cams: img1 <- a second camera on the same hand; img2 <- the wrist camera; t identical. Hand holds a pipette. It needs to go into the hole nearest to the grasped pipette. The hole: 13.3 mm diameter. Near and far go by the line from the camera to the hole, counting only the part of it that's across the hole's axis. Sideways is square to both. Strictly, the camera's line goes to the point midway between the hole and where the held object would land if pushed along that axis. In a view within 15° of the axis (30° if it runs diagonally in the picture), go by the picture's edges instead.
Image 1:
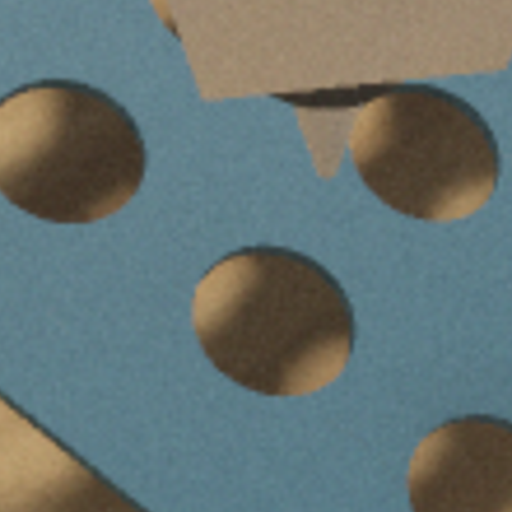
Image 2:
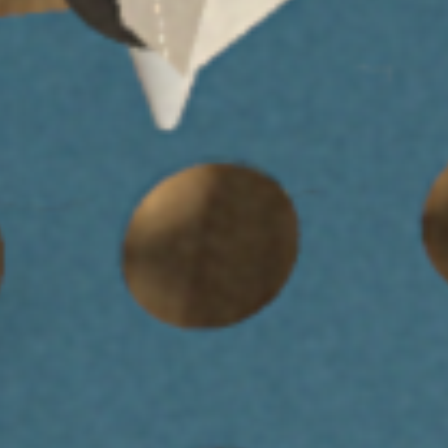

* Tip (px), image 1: (327, 169)
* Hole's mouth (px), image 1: (274, 319)
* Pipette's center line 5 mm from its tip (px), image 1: (327, 131)
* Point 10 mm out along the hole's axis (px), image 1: (306, 262)
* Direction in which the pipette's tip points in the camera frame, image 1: [0.00, 0.45, 0.89]
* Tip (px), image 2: (166, 118)
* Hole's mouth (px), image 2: (208, 241)
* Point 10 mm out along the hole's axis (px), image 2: (177, 190)
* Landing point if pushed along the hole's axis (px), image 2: (235, 240)
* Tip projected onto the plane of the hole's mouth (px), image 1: (255, 303)

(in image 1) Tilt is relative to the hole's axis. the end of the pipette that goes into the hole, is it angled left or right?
right

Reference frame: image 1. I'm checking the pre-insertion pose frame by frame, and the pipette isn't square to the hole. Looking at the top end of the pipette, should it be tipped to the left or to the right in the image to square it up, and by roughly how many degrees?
To the right, about 14°
